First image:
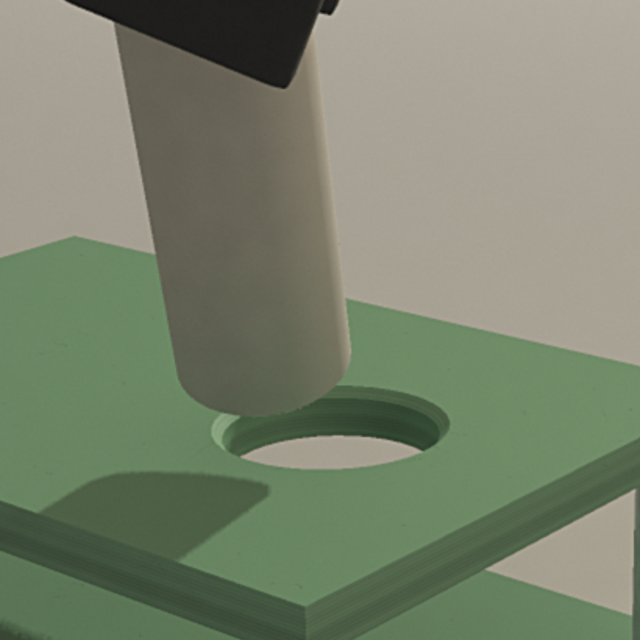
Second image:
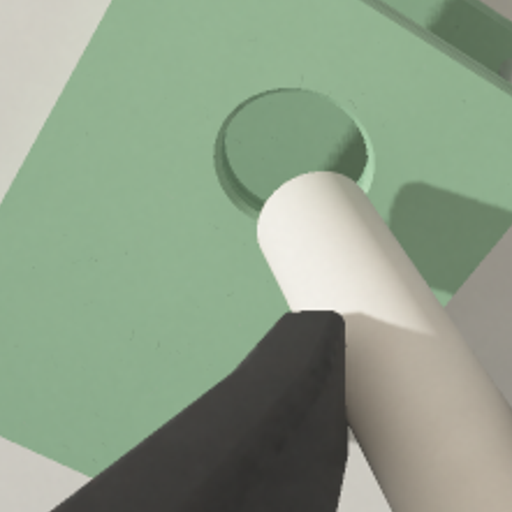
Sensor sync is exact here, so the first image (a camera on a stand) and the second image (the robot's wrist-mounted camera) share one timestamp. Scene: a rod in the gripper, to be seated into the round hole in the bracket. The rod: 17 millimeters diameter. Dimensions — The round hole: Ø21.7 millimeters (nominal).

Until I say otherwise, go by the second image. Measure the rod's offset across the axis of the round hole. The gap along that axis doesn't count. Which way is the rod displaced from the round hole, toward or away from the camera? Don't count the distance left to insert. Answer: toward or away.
away
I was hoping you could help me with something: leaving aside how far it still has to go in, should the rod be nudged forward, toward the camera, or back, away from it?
forward
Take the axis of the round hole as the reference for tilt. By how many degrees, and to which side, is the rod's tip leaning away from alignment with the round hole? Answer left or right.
20 degrees, left
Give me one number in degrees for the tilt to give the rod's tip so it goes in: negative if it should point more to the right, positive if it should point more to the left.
-20°
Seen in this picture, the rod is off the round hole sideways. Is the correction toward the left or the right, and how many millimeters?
Toward the left, 4.0 mm
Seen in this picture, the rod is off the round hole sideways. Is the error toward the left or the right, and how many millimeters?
Toward the right, 4.0 mm
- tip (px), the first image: (264, 365)
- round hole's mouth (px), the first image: (330, 425)
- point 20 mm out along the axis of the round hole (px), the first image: (324, 229)
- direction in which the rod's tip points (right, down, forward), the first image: [0.08, 0.75, 0.65]
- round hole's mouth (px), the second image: (294, 162)
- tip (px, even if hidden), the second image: (312, 221)
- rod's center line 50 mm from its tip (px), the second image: (442, 440)
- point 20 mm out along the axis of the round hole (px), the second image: (281, 231)
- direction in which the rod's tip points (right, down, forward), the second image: [-0.35, -0.52, 0.78]
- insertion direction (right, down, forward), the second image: [0.00, -0.54, 0.84]
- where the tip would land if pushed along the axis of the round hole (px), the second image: (316, 197)
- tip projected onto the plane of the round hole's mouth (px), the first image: (267, 435)
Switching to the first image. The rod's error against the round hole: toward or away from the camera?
Toward
